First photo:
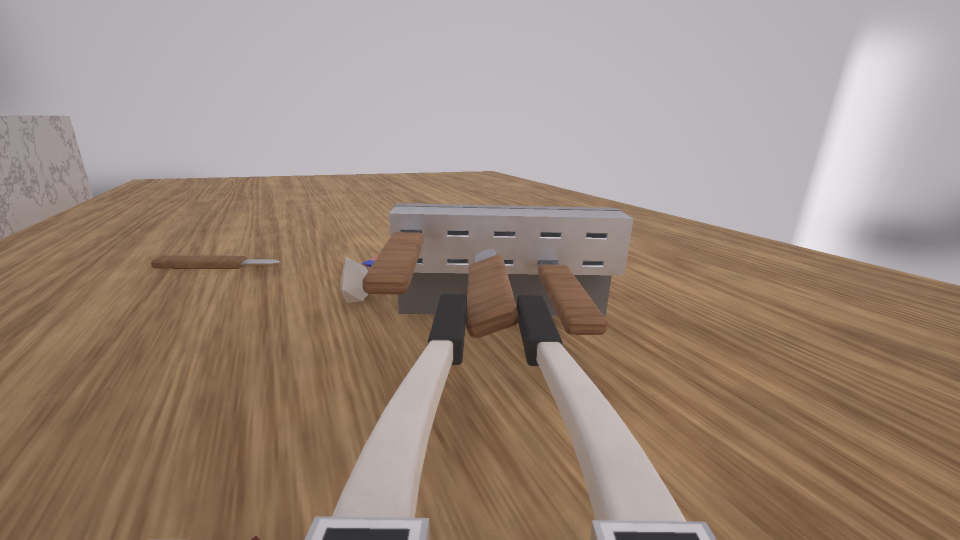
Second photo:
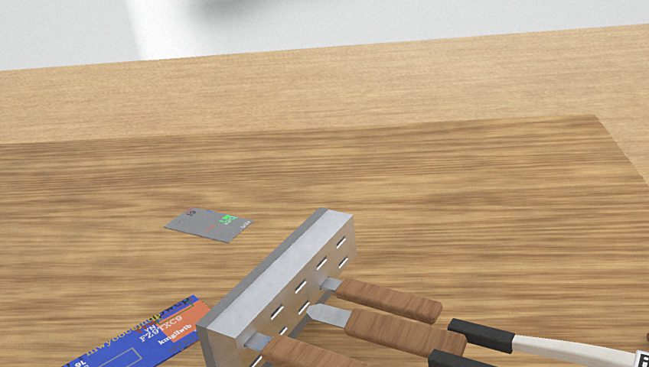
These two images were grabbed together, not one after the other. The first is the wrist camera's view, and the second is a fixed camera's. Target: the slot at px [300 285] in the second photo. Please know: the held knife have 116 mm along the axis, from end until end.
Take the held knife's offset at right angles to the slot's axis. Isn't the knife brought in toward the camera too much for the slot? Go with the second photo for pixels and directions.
Yes
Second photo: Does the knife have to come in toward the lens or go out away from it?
out
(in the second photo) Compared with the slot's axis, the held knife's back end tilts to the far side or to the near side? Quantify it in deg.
Near side, 4°
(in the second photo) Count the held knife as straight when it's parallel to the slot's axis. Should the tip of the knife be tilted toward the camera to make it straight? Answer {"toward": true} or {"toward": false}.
{"toward": true}
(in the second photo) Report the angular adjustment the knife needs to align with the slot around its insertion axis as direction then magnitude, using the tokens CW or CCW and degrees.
CW 22
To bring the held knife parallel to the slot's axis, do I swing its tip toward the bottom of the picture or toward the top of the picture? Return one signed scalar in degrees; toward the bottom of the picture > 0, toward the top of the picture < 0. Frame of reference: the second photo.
-2
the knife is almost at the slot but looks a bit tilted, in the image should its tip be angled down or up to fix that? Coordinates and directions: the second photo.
its tip should be angled up.
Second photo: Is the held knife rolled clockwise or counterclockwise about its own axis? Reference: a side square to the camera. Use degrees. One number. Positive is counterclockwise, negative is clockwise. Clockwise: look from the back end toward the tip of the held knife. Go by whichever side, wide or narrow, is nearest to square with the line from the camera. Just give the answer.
-23
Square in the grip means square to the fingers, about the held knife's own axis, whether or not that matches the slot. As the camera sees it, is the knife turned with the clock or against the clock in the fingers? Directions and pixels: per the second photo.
against
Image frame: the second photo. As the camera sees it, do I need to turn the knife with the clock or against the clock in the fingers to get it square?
with
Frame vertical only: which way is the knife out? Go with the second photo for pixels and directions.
Toward the bottom
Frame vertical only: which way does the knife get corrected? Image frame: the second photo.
Toward the top
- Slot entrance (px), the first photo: (504, 234)
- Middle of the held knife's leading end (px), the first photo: (484, 251)
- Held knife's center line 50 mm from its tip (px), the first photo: (487, 273)
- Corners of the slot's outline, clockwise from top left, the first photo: (494, 231), (515, 232), (514, 236), (494, 236)
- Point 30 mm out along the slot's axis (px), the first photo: (509, 247)
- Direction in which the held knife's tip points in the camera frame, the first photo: [-0.01, -0.28, 0.96]
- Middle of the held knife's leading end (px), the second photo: (307, 309)
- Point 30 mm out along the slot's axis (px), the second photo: (336, 295)
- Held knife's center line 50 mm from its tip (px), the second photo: (368, 325)
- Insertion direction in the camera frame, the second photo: [-0.86, -0.15, 0.49]
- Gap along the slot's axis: 13.3 mm
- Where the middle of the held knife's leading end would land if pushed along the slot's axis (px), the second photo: (292, 304)
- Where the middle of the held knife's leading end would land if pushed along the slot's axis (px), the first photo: (483, 245)
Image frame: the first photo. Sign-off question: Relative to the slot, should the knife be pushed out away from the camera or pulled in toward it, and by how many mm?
In toward the camera, 3.7 mm
